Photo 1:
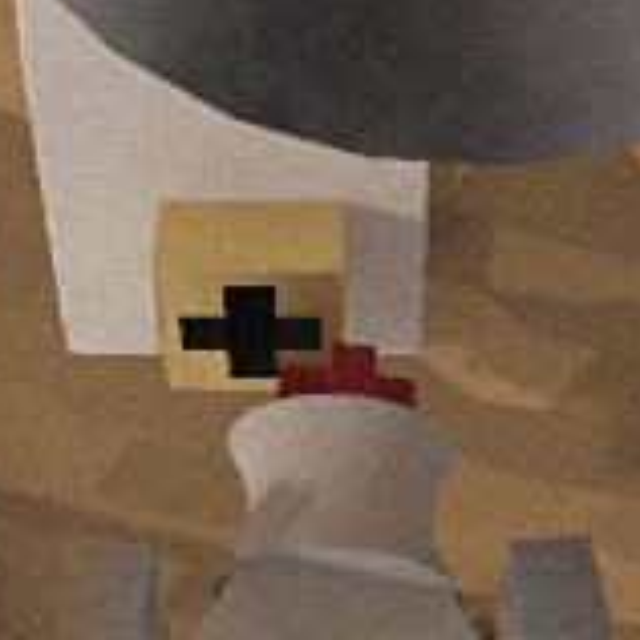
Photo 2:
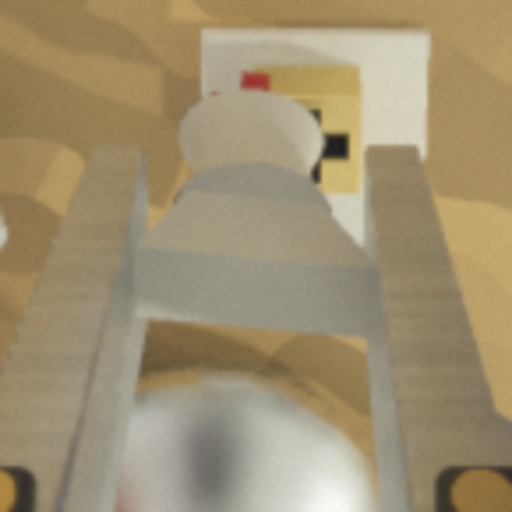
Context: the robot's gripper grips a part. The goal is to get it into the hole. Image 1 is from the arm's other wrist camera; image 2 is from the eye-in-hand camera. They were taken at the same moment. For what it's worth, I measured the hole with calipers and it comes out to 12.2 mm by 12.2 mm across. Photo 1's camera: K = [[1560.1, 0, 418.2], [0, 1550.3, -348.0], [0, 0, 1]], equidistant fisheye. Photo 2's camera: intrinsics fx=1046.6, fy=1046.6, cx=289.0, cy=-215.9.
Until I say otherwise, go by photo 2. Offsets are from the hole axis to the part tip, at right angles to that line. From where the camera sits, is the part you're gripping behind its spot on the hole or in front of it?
In front

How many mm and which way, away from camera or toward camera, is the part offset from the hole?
6.4 mm toward the camera.

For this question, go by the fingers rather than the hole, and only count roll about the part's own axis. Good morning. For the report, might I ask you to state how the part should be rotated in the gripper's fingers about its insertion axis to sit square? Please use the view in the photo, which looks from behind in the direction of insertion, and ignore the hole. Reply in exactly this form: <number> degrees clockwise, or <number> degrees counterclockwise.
9 degrees counterclockwise

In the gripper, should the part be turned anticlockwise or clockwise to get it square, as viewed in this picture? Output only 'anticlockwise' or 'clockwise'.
anticlockwise

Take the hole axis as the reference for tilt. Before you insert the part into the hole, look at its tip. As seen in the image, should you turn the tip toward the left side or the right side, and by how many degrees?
The right side, 3 degrees

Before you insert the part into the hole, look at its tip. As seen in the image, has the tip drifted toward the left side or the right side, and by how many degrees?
The left side, 3 degrees

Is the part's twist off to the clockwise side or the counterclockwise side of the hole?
clockwise

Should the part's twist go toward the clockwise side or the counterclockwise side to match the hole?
counterclockwise
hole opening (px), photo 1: (251, 333)
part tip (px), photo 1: (345, 384)
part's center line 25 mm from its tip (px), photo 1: (339, 614)
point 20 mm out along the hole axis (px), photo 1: (246, 515)
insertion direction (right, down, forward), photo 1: [-0.06, -0.37, 0.93]
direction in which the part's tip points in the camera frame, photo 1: [-0.01, -0.37, 0.93]
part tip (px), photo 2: (249, 107)
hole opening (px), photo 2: (306, 146)
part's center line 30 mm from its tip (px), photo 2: (252, 253)
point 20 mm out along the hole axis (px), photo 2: (308, 240)
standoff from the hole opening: 0.4 mm
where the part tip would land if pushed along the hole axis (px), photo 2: (250, 106)
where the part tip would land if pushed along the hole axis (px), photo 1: (345, 381)
